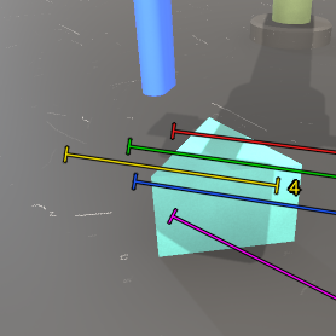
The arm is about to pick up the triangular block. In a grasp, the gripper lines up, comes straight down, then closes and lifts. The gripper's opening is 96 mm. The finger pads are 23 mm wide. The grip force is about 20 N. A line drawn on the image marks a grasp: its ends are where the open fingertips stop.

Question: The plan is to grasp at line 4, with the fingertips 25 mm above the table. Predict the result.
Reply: A finger hits the triangular block on the way in.
